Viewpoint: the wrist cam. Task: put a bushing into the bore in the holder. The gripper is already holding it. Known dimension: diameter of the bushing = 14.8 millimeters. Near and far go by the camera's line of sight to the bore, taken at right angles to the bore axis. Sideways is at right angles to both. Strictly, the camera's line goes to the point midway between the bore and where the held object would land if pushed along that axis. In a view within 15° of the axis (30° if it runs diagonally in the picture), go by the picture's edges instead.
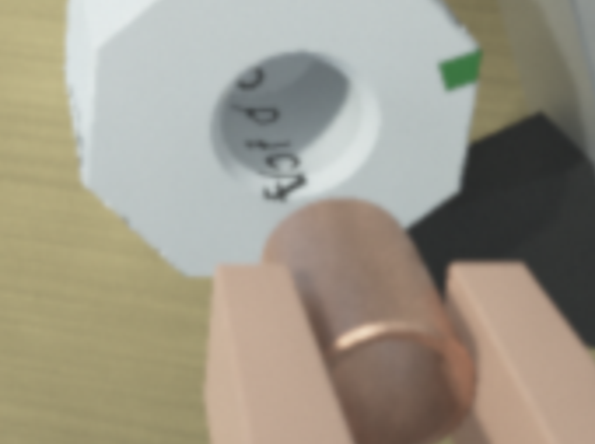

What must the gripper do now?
Shift the bushing 0.0017 m right and 0.0009 m towards the camera. Then push it straight in.
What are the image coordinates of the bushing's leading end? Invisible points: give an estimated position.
[335, 260]
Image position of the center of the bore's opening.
[294, 126]
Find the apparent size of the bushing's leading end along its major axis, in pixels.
151 px
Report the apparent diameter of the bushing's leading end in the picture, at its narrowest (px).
122 px
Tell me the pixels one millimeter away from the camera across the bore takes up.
7.5
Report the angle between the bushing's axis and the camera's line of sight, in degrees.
40.1 degrees
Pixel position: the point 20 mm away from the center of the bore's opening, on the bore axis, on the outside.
[343, 234]
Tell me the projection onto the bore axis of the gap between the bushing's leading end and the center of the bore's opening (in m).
0.0220 m
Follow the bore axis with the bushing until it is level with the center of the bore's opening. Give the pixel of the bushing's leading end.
[282, 137]
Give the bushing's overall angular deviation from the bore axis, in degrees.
0.4 degrees
